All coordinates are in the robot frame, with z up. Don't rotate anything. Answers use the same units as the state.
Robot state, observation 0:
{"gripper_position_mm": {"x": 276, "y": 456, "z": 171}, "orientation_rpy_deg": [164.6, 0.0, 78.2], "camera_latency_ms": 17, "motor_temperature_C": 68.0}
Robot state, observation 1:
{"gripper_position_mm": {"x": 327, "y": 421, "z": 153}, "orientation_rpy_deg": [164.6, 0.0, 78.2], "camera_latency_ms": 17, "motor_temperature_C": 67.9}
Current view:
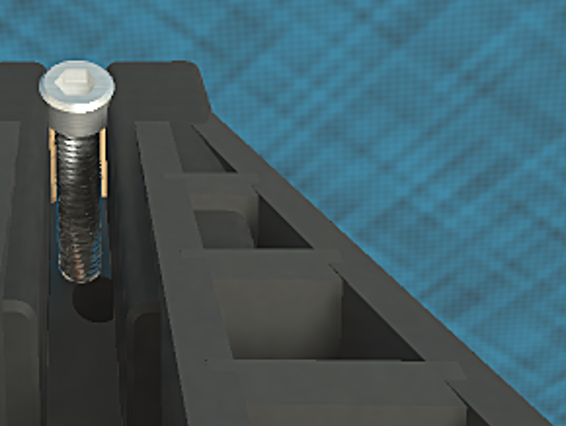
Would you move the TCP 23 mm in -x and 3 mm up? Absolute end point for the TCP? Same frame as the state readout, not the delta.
{"x": 304, "y": 421, "z": 156}

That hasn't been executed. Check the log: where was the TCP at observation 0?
{"x": 276, "y": 456, "z": 171}

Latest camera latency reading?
17 ms
